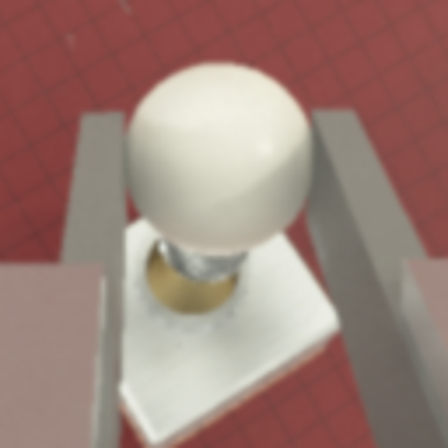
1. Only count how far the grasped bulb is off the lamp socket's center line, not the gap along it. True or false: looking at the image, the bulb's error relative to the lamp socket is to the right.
True
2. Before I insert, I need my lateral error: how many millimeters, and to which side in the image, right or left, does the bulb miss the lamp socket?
1.7 mm, right
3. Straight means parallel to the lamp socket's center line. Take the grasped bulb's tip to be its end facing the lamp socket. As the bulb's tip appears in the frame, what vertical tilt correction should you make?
Tip tilted up
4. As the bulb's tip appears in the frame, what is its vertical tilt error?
Tip tilted down
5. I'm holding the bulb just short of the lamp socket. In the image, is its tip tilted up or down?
Down
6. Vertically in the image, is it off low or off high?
High
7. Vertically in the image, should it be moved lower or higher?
Lower
